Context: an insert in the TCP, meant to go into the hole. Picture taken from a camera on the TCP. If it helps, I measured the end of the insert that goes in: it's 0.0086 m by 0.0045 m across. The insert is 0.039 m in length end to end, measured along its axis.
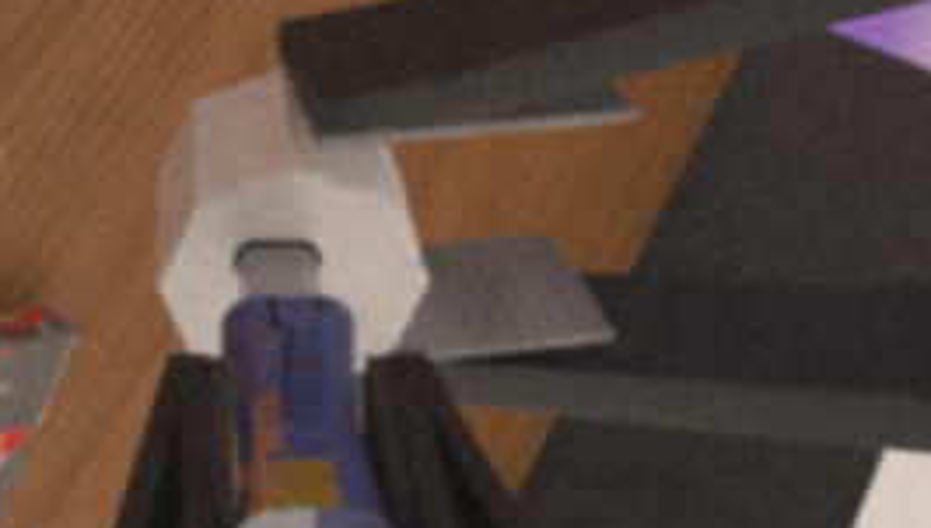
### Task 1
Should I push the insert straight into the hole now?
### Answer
Yes. It's lined up and straight, so guide it straight in.
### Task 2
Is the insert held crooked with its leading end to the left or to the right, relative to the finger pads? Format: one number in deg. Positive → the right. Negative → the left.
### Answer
0
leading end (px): (277, 262)
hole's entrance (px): (277, 261)
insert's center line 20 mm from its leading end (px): (293, 396)
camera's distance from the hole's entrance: 16.2 cm
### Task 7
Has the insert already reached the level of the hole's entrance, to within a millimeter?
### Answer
yes
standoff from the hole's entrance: 0.1 mm
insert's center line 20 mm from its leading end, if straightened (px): (293, 396)
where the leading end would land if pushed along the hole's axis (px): (277, 261)
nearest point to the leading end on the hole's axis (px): (277, 262)
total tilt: 0°
